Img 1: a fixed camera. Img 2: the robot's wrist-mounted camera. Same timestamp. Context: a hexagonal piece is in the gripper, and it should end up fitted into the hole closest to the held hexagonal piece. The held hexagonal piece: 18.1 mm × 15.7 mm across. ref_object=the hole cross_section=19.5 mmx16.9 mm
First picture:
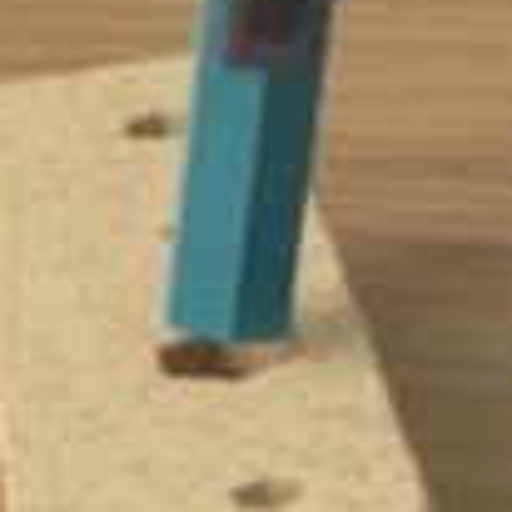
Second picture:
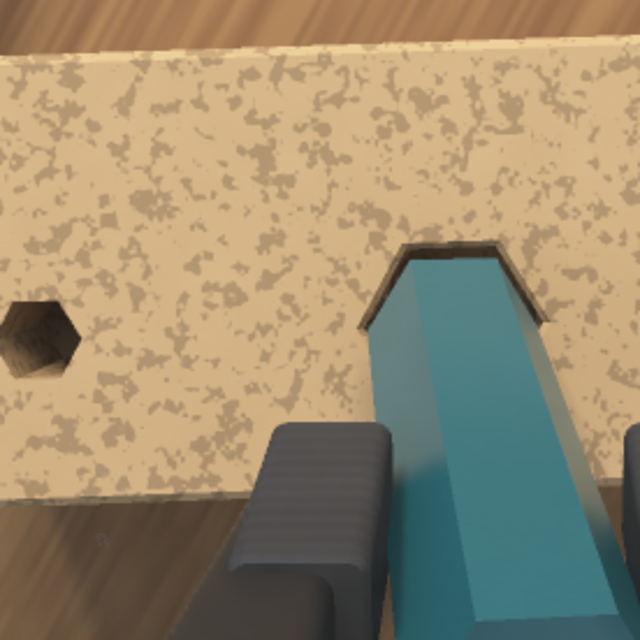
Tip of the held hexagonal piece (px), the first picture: (224, 324)
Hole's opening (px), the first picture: (228, 351)
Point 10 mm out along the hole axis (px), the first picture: (218, 279)
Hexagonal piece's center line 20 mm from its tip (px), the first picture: (244, 173)
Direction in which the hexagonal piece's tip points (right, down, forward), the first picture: [-0.11, 0.97, 0.20]
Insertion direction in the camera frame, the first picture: [0.16, 0.94, 0.30]
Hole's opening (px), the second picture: (453, 325)
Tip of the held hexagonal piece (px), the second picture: (452, 329)
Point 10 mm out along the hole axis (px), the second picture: (450, 336)
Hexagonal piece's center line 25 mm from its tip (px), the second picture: (475, 428)
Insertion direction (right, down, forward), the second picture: [-0.01, -0.02, 1.00]
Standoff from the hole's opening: 3.7 mm
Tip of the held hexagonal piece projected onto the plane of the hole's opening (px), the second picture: (453, 325)
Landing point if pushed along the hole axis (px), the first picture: (228, 351)
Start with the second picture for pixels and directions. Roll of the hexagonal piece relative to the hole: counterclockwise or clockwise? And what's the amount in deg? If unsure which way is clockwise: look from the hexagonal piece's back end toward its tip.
2 degrees clockwise
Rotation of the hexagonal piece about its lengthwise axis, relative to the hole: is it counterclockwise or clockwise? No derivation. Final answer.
Clockwise
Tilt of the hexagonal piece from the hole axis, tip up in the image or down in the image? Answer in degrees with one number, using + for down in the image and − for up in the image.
-15
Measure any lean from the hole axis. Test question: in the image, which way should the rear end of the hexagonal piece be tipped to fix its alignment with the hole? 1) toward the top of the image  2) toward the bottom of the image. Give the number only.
1
